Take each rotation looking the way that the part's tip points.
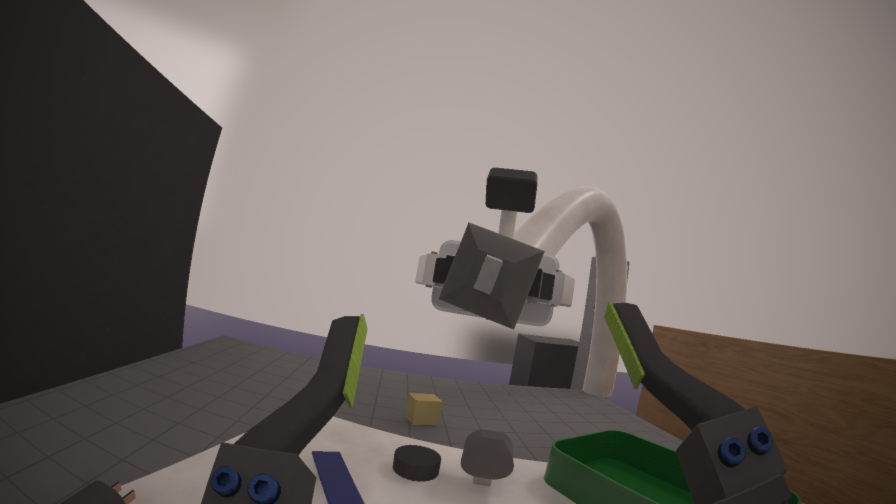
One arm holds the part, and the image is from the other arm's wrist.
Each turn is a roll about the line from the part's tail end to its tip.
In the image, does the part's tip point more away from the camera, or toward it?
toward
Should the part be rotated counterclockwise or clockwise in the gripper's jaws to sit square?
clockwise
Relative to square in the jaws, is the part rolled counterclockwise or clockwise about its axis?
counterclockwise
